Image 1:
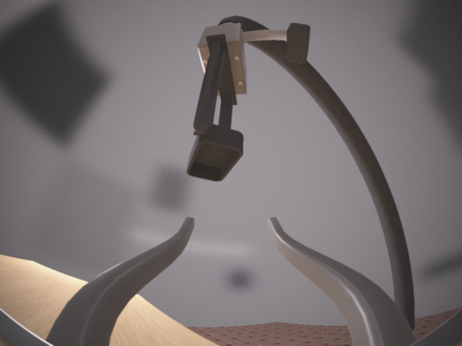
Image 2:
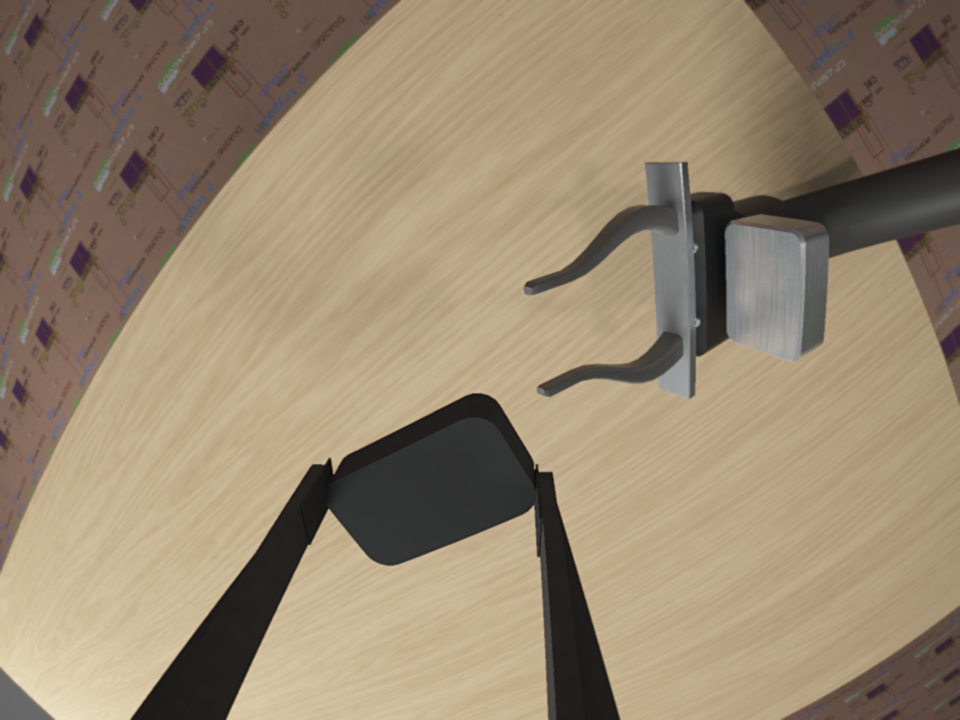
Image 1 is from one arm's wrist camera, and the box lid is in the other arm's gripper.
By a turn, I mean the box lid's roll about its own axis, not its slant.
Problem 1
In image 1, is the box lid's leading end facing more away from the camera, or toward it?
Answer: Toward
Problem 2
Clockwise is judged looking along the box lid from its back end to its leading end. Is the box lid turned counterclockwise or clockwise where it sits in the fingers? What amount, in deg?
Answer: 29° counterclockwise
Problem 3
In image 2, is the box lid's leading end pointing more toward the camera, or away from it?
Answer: Away
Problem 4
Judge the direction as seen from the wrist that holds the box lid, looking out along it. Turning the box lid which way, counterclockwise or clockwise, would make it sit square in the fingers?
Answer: Clockwise
